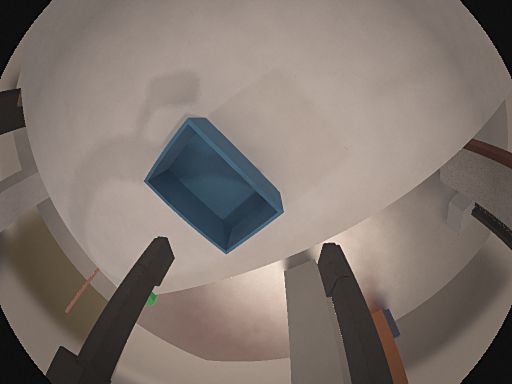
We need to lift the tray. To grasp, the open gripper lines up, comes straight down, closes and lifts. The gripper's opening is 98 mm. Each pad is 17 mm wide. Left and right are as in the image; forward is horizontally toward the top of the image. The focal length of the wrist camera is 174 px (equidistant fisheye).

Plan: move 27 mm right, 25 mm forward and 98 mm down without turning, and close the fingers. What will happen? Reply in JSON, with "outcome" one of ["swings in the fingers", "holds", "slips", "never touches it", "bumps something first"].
{"outcome": "holds"}

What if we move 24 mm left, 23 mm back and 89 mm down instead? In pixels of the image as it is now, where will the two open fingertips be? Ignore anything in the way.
[191, 212] and [274, 214]

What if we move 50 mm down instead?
[195, 212] and [305, 214]

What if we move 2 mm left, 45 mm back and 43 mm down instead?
[199, 254] and [298, 257]

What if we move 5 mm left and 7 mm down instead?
[170, 241] and [310, 247]

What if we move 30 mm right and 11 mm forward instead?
[210, 240] and [364, 238]

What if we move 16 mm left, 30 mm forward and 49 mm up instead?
[88, 256] and [326, 291]

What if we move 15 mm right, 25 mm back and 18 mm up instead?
[191, 293] and [337, 295]

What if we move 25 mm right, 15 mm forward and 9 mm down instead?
[205, 225] and [355, 226]
